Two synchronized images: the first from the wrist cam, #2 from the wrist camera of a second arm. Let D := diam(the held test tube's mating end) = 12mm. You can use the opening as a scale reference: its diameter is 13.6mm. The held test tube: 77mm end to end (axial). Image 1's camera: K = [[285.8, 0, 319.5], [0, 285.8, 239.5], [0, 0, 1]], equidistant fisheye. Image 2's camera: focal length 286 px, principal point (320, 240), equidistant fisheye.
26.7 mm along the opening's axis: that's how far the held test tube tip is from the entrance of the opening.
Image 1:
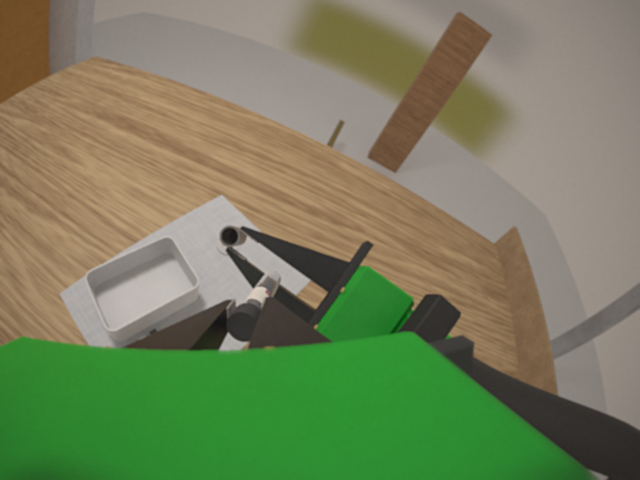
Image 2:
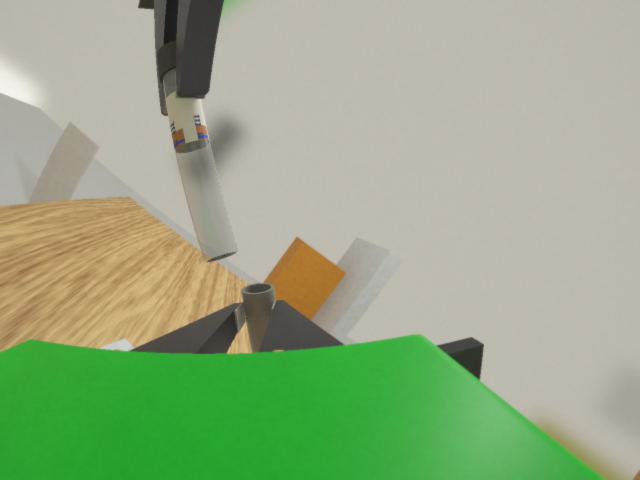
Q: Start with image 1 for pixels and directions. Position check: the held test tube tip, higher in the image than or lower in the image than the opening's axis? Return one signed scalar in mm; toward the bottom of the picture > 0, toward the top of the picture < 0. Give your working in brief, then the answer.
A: Leading end at (272, 278), opening at (229, 236)
Gap along the axis ≈ 26.7 mm
Pushed straight in, it lands at (274, 273)
Its miss has a component of 37.2 px toward the bottom of the picture
Scale that way ≈ 1.3 px/mm
Offset = 37.2 / 1.3 = 28.6 mm
Final answer: 28.6
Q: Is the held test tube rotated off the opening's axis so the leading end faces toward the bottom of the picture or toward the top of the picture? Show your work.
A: Leading end at (272, 278)
50 mm back along its center line: (255, 305)
If it were straight, that would be at (268, 292)
The difference has a component of 12.9 px toward the bottom of the picture
At about 1.92 px/mm, that's 12.9 / 1.92 = 6.7 mm
Its rear end leans asin(6.7 / 50) = 8° that way, so its leading end points toward the top of the picture
Final answer: Up
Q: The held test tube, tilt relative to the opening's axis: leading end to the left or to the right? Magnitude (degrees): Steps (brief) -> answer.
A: Leading end at (272, 278)
50 mm back along its center line: (255, 305)
If it were straight, that would be at (268, 292)
The difference has a component of 13.1 px to the left
At about 1.96 px/mm, that's 13.1 / 1.96 = 6.7 mm
Its rear end leans asin(6.7 / 50) = 8° that way, so its leading end points to the right
Final answer: 8° right
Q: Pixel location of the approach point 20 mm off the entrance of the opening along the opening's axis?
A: (224, 236)
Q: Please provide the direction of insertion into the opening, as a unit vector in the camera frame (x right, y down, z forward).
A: [-0.12, -0.01, 0.99]
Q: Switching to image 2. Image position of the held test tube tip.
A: (221, 256)
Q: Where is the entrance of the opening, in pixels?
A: (257, 288)
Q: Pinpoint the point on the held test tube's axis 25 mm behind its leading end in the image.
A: (200, 183)
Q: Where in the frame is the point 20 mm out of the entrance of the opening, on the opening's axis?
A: (252, 248)
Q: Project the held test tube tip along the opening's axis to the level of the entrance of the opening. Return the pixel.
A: (234, 329)
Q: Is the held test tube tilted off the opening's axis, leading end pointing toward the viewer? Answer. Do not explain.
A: Yes
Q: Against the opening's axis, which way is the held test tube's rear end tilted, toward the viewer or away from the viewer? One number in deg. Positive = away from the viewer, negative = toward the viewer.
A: 4
